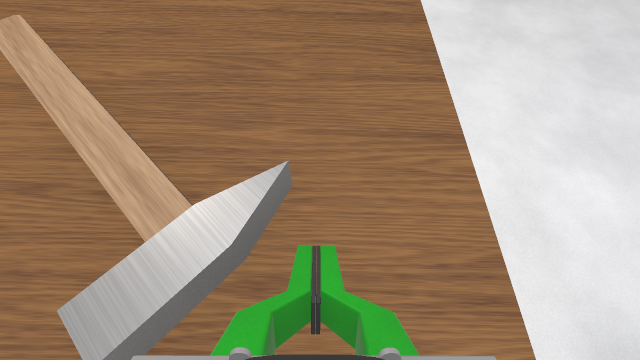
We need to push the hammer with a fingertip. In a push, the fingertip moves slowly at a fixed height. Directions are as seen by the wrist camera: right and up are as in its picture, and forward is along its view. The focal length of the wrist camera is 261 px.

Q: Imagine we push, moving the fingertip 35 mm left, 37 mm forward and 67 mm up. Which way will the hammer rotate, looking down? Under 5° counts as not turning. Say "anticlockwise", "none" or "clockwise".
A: anticlockwise
